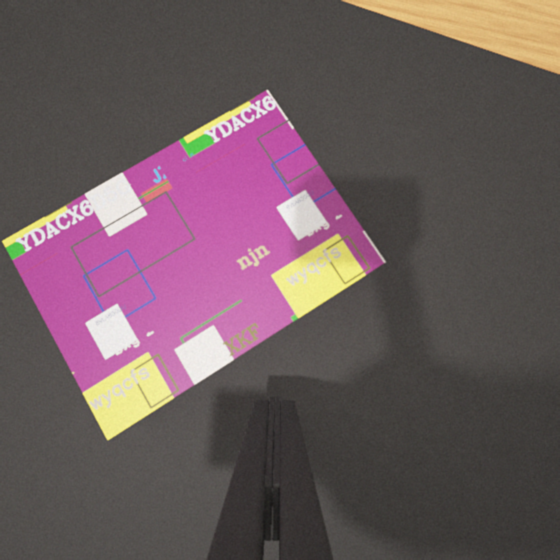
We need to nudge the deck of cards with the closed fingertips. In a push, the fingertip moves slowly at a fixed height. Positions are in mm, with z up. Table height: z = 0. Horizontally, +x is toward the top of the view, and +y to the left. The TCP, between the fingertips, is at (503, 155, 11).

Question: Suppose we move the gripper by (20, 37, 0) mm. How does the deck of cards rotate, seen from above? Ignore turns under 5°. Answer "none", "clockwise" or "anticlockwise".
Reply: clockwise
